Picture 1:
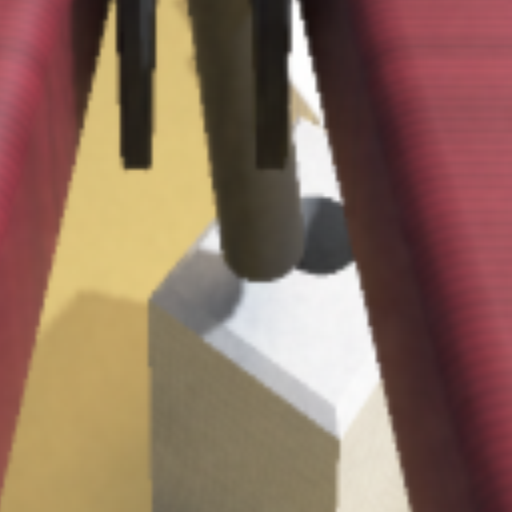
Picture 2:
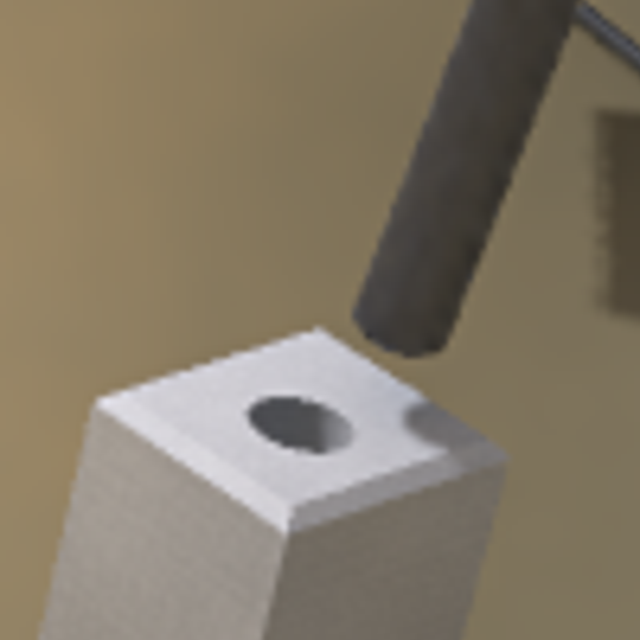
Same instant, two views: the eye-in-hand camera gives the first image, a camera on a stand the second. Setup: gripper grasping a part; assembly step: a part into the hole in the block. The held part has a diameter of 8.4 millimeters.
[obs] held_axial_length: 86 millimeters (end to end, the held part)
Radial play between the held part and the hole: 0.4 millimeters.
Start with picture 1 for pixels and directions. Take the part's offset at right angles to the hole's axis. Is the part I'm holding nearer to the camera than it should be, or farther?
It's nearer than it should be.

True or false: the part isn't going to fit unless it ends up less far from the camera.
False

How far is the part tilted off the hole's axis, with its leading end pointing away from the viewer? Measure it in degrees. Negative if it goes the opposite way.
0

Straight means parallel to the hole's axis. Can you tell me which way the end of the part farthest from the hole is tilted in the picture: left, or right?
Left

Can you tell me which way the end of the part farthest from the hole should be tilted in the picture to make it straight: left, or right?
Right
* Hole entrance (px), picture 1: [317, 234]
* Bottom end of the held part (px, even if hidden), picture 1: [264, 249]
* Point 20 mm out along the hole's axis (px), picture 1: [323, 87]
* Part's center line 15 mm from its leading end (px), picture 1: [249, 133]
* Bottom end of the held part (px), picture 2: [396, 335]
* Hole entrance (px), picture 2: [300, 424]
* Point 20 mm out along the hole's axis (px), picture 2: [350, 221]
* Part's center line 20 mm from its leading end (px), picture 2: [472, 139]
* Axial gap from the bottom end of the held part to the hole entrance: 6.8 mm
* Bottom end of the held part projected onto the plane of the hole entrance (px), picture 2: [379, 403]
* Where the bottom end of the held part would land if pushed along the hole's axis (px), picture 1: [263, 299]

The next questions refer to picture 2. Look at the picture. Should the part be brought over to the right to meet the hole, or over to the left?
left

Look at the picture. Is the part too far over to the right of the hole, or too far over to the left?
right
